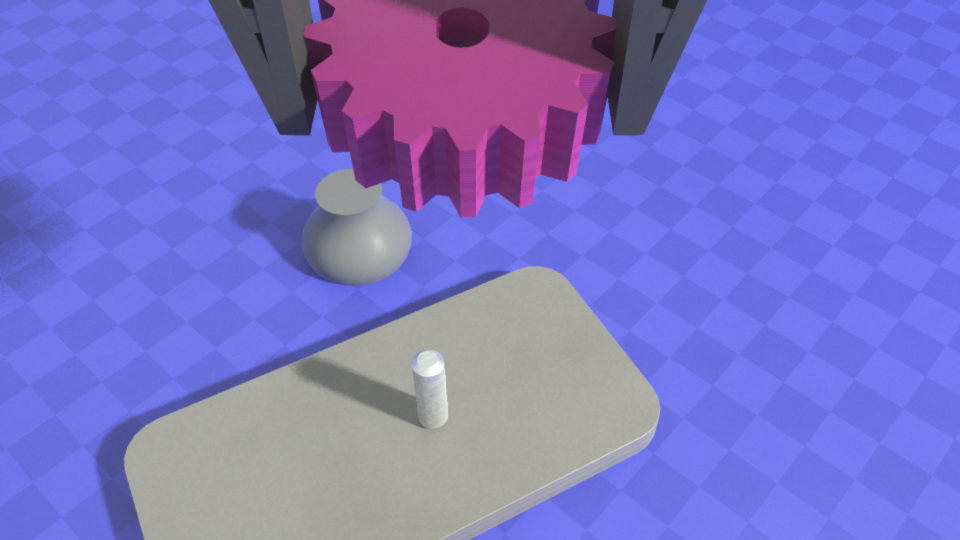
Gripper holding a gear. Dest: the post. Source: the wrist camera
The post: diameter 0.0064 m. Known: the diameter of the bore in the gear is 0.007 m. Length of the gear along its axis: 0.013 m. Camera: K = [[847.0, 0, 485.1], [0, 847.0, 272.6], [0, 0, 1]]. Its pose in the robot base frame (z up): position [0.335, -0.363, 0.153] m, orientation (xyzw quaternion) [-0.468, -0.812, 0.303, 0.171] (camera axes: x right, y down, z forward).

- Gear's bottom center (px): [462, 101]
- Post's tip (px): [427, 359]
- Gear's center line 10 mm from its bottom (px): [462, 47]
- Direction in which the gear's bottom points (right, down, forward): [-0.01, 0.51, 0.86]
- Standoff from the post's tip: 63.0 mm
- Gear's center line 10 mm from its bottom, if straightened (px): [460, 38]
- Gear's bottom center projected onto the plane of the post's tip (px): [471, 362]
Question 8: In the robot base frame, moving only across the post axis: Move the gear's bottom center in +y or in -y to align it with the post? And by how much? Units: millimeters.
7.8 mm -y
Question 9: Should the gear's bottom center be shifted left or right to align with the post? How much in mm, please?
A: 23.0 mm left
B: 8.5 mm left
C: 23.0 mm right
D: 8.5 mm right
B
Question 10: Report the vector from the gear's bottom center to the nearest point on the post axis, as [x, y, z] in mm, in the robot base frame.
[3.7, -7.8, 0.0]
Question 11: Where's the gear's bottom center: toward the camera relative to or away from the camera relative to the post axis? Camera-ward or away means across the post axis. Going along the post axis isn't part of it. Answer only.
Toward
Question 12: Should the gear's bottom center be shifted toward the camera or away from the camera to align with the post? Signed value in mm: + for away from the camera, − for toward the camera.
1.5
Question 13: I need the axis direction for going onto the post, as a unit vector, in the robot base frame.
[0.00, 0.00, -1.00]
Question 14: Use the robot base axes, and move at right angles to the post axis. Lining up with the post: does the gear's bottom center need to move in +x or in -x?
+x
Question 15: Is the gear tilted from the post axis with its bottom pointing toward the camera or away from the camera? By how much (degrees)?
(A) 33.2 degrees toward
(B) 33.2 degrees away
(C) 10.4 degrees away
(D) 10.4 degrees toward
C
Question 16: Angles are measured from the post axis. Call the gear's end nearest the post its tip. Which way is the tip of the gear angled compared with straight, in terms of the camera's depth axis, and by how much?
Away from the camera, 10.4°
